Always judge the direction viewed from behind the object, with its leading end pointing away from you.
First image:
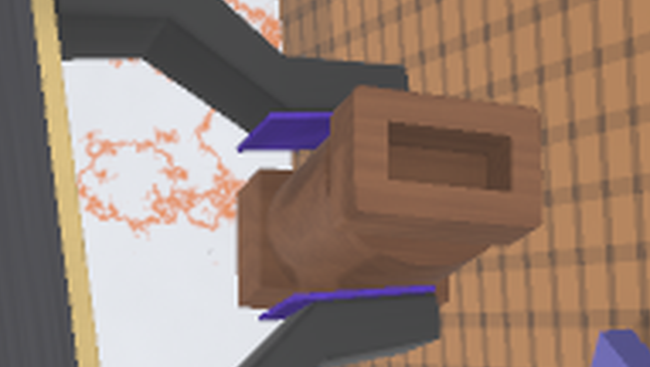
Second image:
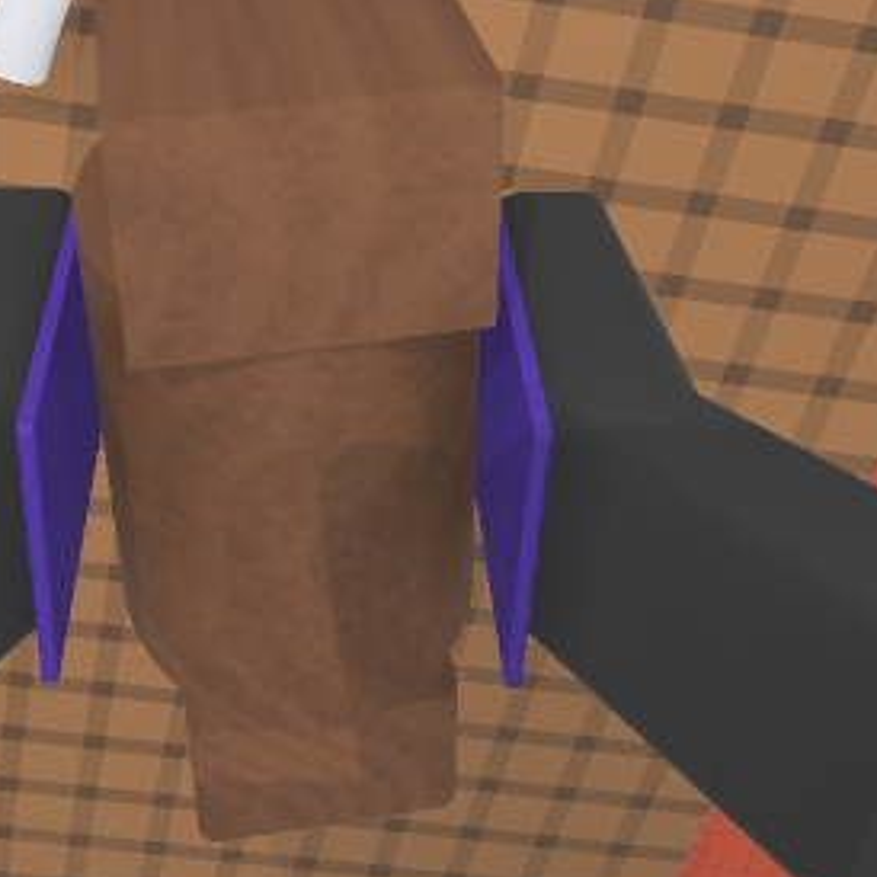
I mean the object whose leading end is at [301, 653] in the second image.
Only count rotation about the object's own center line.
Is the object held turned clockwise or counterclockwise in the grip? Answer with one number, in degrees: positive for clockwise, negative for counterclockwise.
-8
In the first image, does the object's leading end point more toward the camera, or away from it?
toward
